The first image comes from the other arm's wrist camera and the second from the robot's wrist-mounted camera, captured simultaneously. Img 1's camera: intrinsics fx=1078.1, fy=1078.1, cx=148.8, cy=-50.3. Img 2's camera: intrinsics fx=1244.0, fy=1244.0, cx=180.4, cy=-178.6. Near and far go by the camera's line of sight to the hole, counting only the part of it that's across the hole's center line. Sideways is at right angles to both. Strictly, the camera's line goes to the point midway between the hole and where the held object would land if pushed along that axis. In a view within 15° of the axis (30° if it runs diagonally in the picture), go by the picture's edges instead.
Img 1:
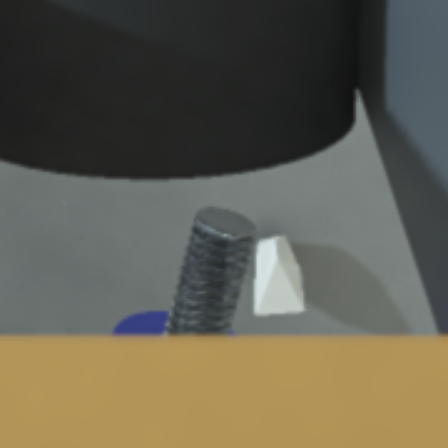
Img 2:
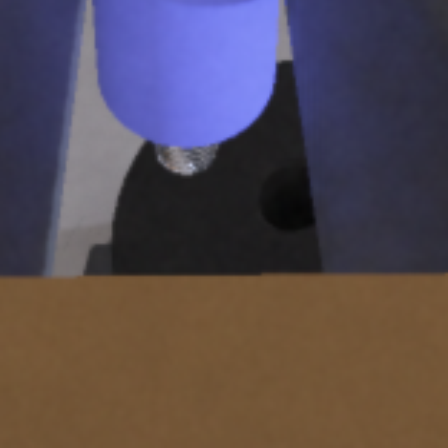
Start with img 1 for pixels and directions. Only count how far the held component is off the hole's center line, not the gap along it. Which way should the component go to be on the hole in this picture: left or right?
left

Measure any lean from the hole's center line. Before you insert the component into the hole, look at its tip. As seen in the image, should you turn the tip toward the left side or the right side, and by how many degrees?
The left side, 14 degrees

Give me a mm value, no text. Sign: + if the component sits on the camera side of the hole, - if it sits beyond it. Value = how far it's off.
-0.9
